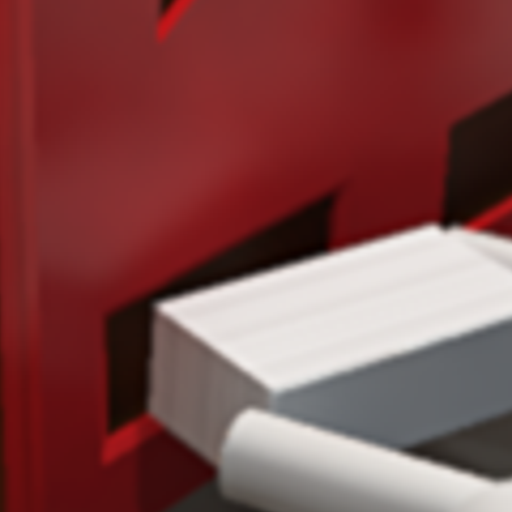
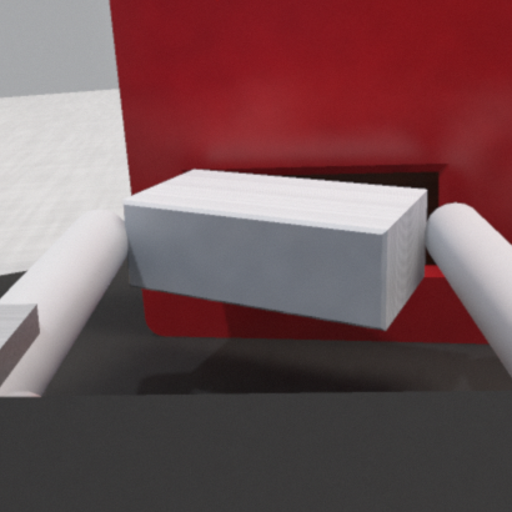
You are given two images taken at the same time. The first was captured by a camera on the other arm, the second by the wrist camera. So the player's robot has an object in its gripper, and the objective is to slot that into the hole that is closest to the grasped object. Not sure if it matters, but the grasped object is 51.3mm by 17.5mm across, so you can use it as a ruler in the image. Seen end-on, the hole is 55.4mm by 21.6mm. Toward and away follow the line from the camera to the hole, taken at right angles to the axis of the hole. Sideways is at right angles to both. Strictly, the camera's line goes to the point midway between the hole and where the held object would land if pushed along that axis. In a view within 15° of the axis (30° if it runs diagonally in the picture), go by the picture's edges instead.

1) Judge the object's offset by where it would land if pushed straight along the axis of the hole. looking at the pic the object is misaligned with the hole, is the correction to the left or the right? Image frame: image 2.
to the right
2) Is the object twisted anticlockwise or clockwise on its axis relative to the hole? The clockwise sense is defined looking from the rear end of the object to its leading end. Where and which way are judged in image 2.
Clockwise
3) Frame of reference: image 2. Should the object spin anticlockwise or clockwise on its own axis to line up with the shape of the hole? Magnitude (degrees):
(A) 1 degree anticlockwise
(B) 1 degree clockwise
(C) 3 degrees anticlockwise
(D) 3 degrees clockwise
C
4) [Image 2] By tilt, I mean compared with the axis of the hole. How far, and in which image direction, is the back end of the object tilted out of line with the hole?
13° to the left
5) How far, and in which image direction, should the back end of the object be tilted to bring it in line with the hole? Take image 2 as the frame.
13° to the right
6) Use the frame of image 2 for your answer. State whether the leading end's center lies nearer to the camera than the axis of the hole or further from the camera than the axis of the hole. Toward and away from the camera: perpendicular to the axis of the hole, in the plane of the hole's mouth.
Nearer
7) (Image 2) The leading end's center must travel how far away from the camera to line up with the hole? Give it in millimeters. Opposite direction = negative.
3.6
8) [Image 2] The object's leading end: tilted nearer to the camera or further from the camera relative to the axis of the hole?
Nearer
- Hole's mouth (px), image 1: (232, 315)
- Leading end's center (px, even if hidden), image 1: (291, 315)
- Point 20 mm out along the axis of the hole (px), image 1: (338, 359)
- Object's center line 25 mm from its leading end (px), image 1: (402, 389)
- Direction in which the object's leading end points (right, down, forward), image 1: [-0.54, -0.46, 0.70]
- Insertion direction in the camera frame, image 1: [-0.73, -0.37, 0.57]
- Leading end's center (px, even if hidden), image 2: (304, 218)
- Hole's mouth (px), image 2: (312, 222)
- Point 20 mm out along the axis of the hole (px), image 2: (299, 251)
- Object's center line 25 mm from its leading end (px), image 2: (250, 257)
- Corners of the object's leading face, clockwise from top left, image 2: (198, 171), (424, 191), (422, 271), (202, 241)
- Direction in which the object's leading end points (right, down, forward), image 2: [0.43, -0.25, 0.86]
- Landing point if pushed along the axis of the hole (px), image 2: (311, 205)
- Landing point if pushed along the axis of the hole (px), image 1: (233, 291)
